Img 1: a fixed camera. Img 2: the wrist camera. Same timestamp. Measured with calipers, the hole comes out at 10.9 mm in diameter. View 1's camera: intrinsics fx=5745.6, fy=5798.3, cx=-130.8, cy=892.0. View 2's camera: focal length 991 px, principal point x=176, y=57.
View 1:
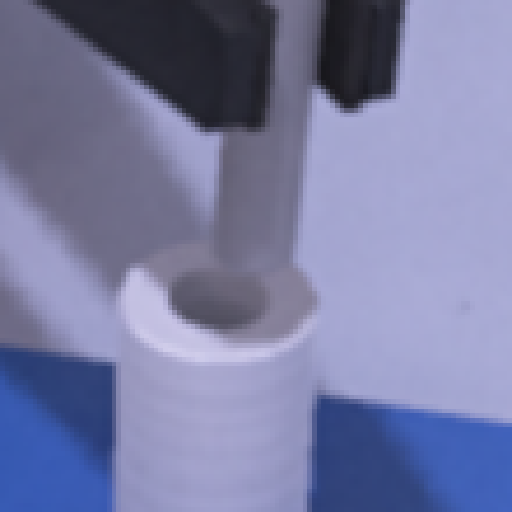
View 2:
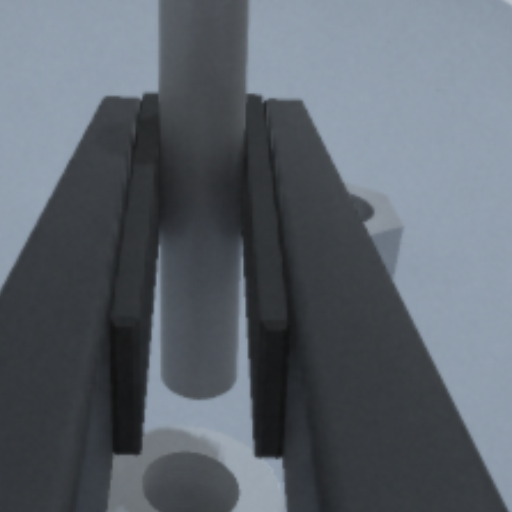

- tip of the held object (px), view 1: x=252, y=257
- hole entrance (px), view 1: x=218, y=298
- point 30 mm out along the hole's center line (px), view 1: x=228, y=54
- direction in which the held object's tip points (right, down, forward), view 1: [-0.05, 0.80, 0.60]
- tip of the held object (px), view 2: x=198, y=378
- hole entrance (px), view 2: x=190, y=486
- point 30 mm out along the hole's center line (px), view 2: x=222, y=246
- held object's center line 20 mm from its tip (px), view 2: x=200, y=227
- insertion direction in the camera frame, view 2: [-0.10, 0.94, 0.32]
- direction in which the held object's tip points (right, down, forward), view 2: [0.00, 0.93, 0.38]
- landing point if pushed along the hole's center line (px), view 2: x=190, y=446
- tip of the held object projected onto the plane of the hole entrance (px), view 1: x=248, y=332

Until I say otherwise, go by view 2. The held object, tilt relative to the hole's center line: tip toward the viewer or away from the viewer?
away

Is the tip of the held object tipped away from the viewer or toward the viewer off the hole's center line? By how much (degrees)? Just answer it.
4.3° away

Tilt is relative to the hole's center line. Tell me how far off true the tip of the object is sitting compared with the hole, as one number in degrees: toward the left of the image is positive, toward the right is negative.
-5.2°

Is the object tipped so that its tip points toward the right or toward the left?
Its tip points toward the right.

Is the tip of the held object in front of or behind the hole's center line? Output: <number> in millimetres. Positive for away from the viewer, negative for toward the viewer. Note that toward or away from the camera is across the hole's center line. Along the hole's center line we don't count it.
6.4

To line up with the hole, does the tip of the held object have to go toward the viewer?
yes

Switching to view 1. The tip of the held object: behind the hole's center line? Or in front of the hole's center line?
in front

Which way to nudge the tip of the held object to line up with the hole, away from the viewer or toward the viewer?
away
